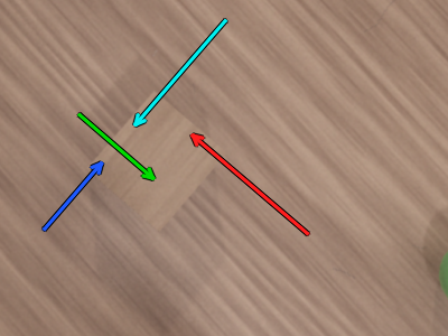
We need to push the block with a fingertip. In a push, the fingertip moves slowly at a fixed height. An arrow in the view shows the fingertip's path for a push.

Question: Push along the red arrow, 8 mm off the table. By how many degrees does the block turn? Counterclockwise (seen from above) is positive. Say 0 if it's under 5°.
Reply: 29
